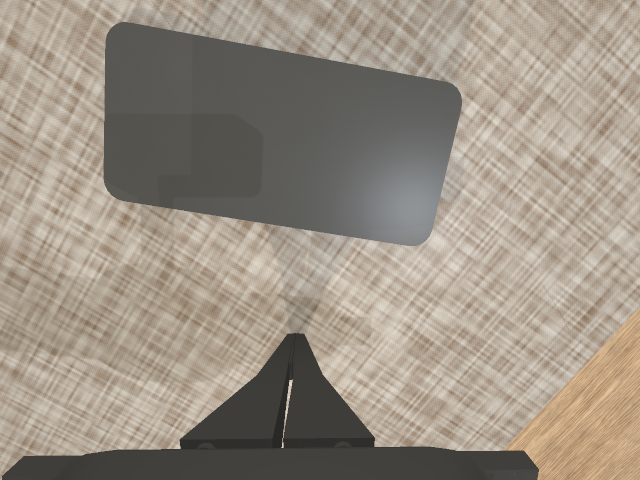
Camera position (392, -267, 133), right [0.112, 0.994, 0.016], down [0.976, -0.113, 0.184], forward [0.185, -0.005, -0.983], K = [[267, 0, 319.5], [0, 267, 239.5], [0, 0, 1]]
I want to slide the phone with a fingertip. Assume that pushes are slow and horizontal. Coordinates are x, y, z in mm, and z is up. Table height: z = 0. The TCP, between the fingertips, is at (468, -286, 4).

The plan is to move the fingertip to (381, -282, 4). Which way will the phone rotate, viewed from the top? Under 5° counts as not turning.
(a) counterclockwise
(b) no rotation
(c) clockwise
b

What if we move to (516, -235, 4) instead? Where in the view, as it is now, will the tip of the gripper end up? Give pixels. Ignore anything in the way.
(397, 407)

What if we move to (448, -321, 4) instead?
(223, 312)

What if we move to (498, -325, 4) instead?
(233, 398)

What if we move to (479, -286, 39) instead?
(293, 410)
